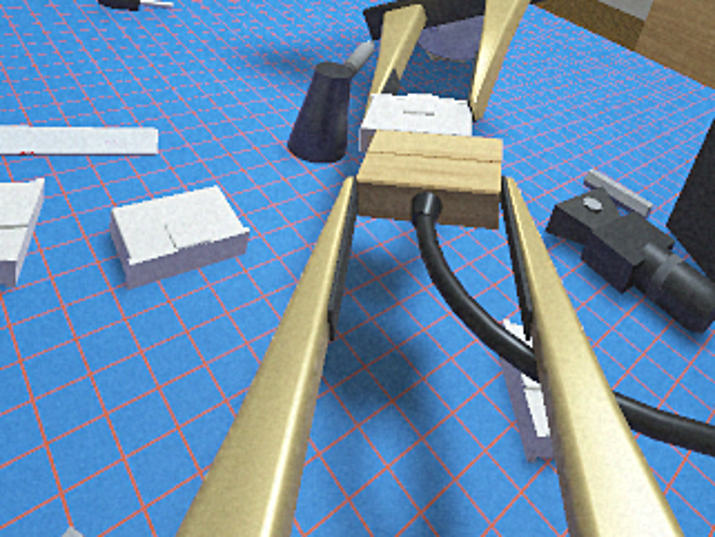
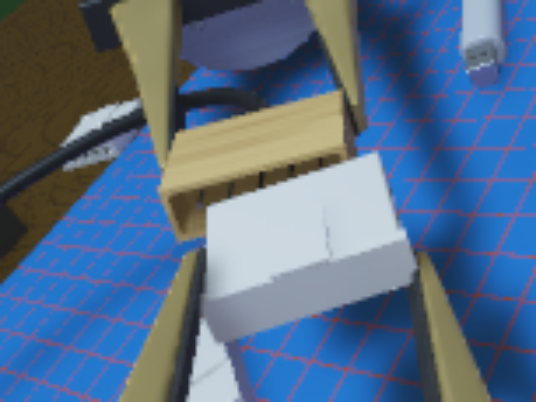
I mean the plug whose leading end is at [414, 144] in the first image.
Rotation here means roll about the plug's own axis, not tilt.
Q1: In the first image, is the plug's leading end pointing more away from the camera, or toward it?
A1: toward
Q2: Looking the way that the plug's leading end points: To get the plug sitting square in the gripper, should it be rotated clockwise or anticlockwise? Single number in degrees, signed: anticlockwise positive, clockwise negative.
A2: -19
